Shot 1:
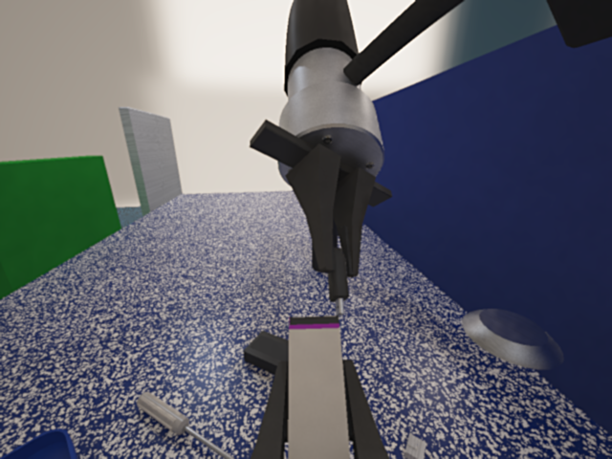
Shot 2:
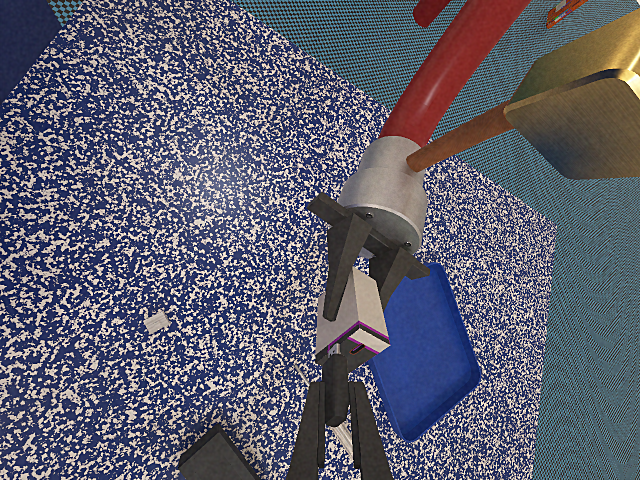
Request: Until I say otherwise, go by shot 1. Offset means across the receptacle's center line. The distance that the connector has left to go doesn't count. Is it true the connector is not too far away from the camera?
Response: No

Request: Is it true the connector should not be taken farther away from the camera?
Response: Yes

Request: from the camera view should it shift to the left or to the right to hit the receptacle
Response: to the left

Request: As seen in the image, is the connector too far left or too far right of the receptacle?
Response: Too far right

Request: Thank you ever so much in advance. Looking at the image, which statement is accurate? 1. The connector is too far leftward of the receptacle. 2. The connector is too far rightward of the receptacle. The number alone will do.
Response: 2
